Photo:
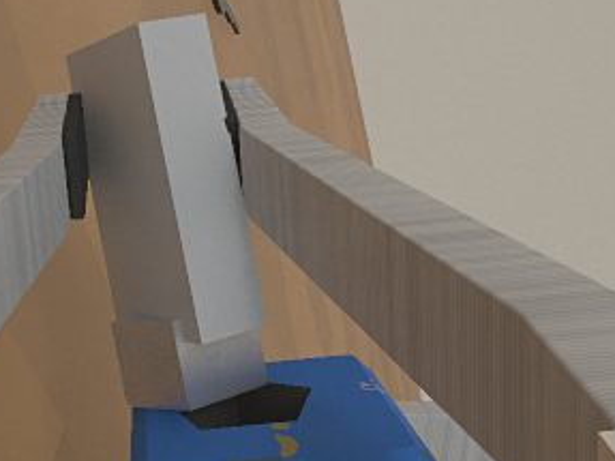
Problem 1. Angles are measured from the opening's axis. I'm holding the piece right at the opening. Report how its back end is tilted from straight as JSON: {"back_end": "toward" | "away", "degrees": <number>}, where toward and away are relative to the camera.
{"back_end": "away", "degrees": 4}
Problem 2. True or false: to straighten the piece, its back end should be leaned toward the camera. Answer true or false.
true
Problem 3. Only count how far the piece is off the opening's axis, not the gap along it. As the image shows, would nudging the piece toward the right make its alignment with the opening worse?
No
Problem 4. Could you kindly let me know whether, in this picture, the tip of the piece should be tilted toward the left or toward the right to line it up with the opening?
The tip should be tilted toward the left.
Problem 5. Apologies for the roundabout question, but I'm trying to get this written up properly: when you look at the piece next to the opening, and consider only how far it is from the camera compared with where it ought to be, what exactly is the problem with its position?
It's too far from the camera
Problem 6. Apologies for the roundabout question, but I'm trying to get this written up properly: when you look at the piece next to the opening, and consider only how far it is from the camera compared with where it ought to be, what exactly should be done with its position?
Move it closer to the camera
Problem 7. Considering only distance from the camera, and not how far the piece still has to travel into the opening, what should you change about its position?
Move it closer to the camera
